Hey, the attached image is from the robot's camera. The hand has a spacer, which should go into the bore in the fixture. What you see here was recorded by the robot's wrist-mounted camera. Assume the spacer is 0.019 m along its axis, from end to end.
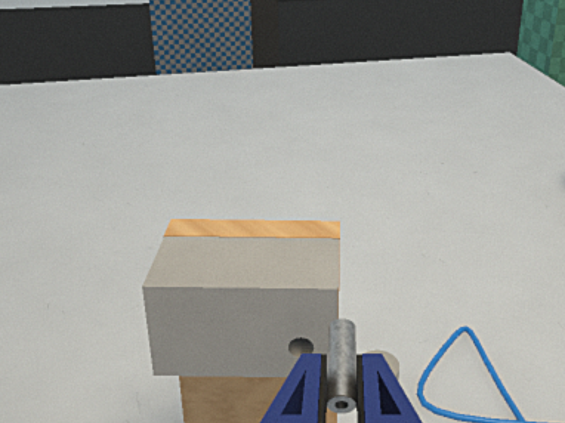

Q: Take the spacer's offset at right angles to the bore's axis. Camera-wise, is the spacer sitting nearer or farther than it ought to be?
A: nearer

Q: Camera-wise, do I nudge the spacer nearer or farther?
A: farther

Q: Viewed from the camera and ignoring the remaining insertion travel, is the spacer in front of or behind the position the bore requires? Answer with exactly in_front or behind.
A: in_front

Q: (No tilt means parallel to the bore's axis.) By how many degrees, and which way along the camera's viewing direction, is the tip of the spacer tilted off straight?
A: 11° toward the camera

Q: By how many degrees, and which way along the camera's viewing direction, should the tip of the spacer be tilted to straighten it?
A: 11° away from the camera

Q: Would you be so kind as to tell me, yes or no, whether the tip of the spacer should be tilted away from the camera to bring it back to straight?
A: Yes

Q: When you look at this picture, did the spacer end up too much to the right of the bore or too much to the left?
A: right
